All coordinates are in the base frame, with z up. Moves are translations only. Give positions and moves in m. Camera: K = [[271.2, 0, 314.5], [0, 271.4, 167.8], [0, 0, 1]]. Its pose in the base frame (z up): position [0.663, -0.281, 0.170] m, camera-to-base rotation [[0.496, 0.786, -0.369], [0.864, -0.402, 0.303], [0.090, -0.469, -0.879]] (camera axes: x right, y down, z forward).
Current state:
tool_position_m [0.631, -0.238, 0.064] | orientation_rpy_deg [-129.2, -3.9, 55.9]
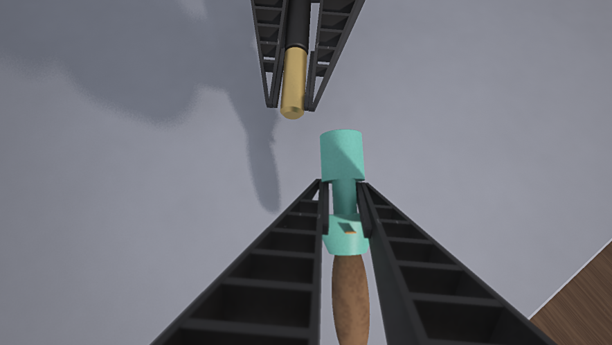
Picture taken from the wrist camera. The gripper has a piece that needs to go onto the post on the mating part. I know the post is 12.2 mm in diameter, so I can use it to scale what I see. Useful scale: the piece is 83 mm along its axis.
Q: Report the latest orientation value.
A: [-129.2, -3.9, 55.9]
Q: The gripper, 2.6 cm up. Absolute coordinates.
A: [0.631, -0.238, 0.090]
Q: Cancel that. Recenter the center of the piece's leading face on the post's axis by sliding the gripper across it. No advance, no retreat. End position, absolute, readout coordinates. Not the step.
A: [0.617, -0.255, 0.047]
